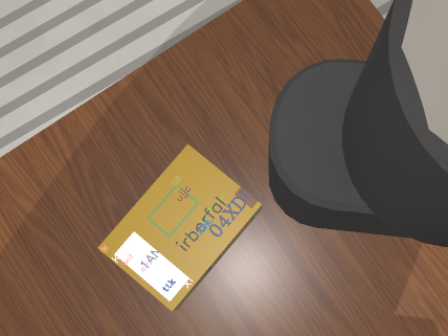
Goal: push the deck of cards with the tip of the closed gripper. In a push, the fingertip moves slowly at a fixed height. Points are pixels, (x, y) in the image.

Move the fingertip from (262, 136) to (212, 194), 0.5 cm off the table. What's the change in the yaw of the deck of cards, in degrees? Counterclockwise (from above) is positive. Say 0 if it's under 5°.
0
